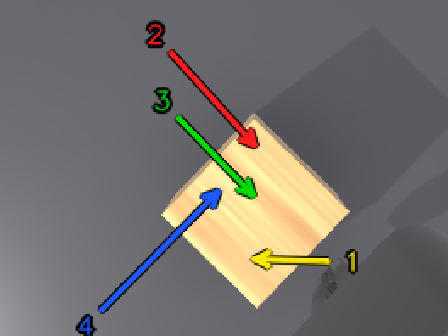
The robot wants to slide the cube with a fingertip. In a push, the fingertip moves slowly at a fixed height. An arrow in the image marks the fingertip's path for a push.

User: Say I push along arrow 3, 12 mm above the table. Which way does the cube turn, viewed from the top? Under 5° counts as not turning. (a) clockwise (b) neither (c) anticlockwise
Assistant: b
